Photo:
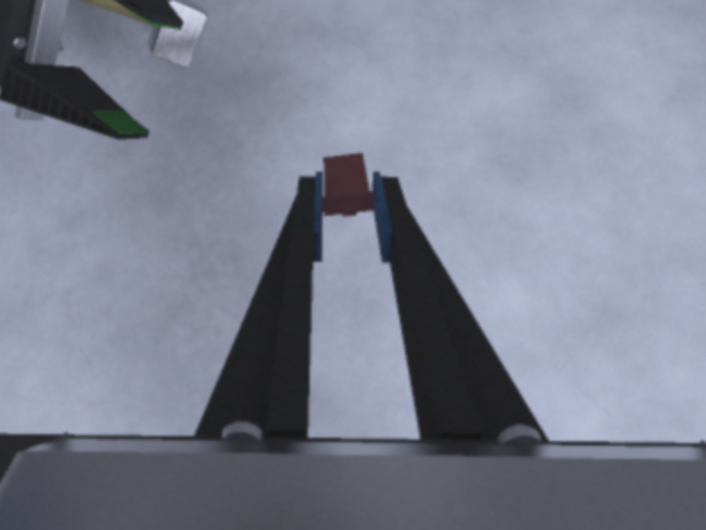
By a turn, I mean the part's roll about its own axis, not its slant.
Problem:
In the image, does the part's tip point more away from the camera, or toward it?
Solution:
away
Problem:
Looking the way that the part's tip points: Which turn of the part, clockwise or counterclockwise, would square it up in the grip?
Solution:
clockwise
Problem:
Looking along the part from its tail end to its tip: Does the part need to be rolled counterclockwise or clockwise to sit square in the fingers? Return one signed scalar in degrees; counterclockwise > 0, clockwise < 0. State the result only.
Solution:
-8
